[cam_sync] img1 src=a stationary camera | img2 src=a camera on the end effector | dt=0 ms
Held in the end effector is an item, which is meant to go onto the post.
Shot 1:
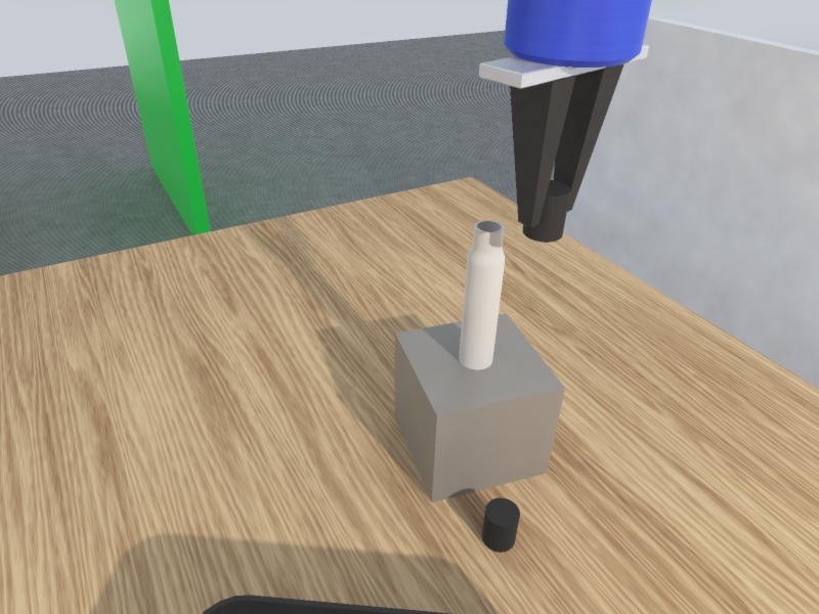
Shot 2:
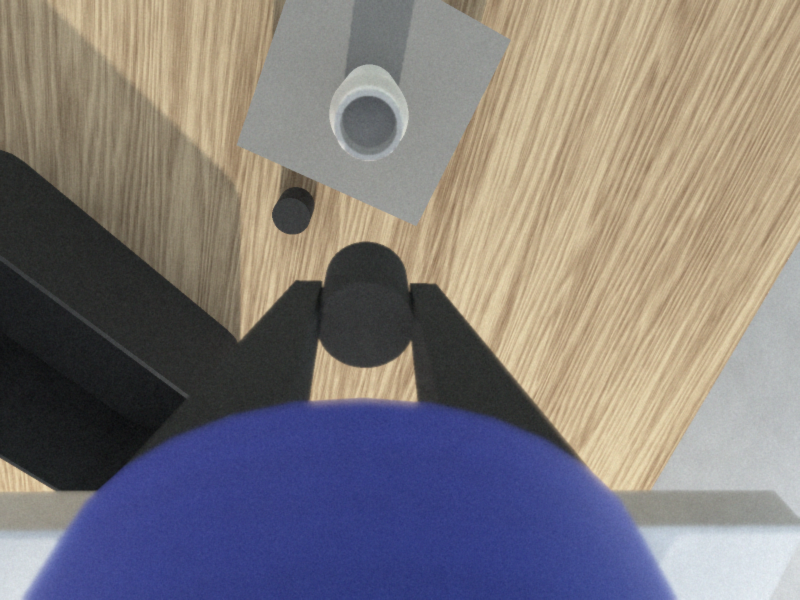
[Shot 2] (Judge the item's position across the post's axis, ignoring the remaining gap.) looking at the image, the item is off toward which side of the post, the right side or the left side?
the left side

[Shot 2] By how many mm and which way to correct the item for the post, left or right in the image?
1.5 mm right

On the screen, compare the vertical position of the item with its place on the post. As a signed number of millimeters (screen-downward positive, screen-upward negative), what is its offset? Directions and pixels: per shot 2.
+37.6 mm

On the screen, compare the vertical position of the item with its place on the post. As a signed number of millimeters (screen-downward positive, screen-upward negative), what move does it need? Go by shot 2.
-37.6 mm

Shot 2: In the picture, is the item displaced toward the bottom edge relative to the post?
Yes
